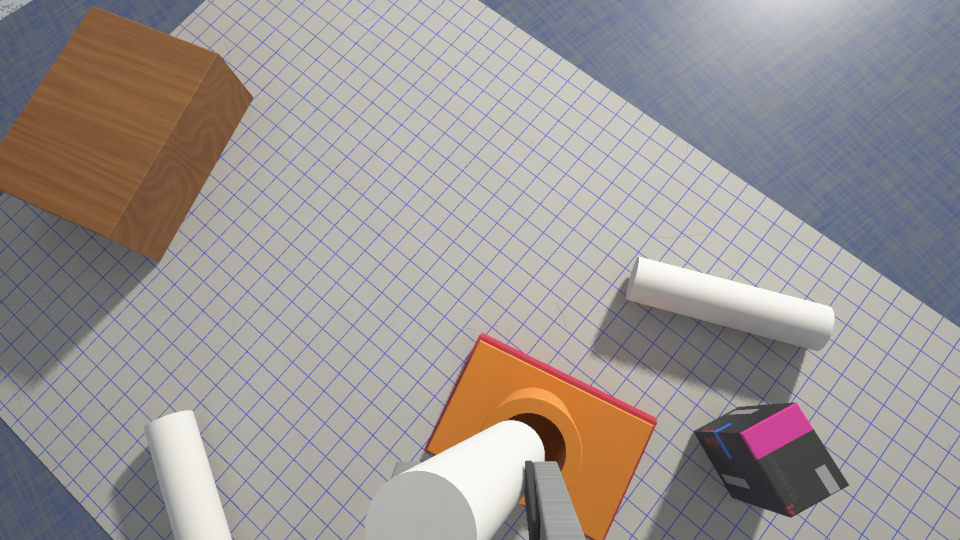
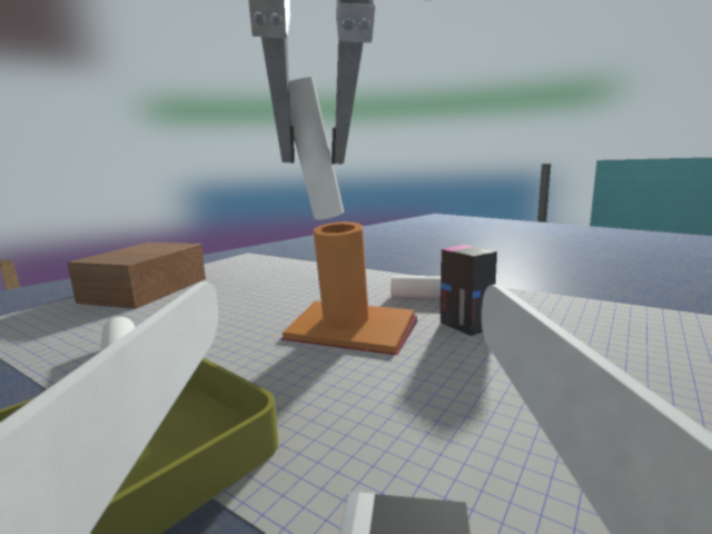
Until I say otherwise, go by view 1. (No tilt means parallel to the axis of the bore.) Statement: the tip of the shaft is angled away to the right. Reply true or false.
true
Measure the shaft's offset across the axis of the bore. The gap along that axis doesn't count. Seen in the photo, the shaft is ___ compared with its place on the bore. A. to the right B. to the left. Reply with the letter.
B
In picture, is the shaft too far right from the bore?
No
